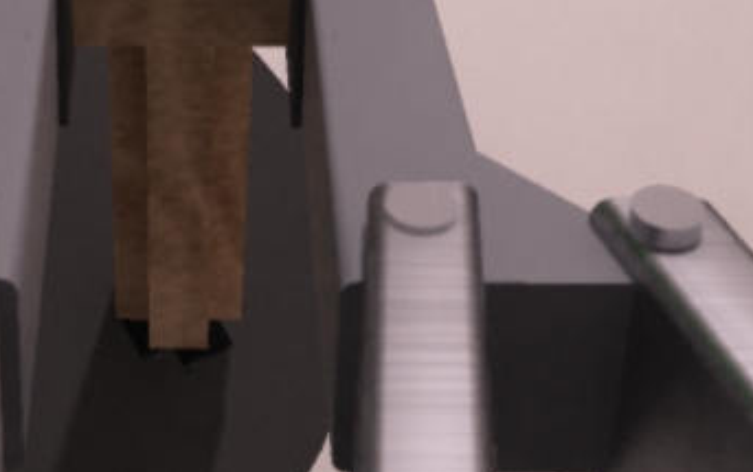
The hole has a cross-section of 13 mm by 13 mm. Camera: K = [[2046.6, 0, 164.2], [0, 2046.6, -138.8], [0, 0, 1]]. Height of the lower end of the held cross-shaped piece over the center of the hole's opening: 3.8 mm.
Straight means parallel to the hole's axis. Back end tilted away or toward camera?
toward
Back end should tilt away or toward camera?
away
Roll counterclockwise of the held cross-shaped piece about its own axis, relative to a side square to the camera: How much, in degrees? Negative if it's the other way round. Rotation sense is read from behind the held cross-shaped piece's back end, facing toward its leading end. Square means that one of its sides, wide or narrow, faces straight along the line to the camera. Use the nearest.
0
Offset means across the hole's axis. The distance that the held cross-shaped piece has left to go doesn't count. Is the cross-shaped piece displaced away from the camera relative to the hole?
No
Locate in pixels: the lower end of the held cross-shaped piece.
[178, 295]
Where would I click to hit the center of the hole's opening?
[179, 304]
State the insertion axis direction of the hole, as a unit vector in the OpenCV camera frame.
[-0.30, 0.33, 0.90]
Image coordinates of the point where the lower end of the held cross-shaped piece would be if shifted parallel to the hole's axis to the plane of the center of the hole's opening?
[168, 300]
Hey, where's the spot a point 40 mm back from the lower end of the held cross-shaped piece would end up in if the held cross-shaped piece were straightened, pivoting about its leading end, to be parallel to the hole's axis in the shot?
[319, 229]
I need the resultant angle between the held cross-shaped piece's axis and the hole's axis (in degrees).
31°
